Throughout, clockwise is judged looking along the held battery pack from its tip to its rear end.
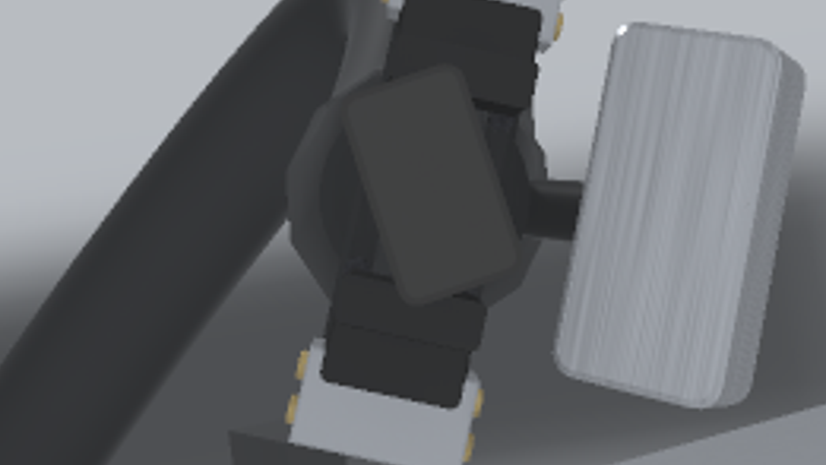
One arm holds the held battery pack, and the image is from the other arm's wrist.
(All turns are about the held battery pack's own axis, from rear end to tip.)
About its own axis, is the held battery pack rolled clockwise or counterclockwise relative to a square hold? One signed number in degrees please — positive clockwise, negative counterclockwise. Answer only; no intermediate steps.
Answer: -30.8
